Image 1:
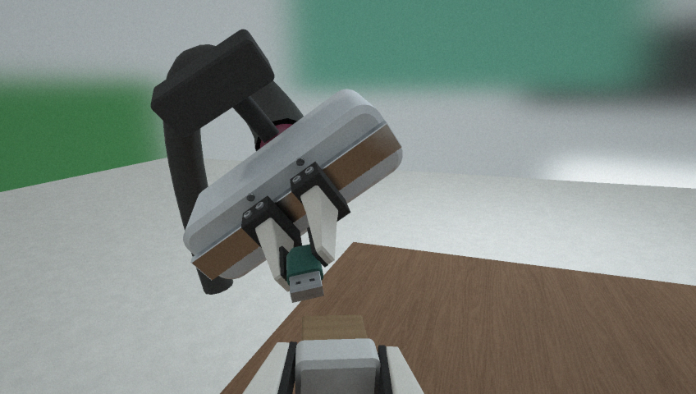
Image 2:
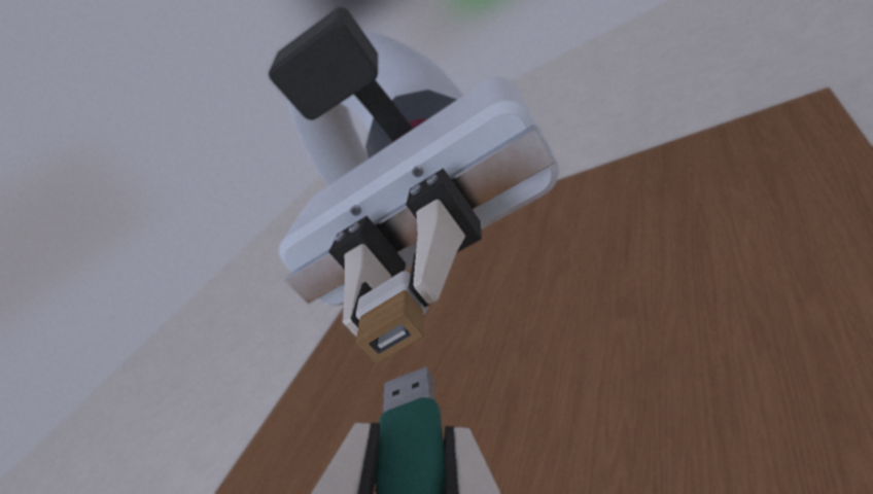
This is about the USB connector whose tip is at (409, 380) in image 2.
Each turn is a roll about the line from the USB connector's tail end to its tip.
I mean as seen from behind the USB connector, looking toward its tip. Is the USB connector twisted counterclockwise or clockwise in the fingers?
Counterclockwise
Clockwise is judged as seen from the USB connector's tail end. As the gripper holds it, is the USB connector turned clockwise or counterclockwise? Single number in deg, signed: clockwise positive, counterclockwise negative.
-26
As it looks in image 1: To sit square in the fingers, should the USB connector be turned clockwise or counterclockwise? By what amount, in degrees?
26 degrees counterclockwise
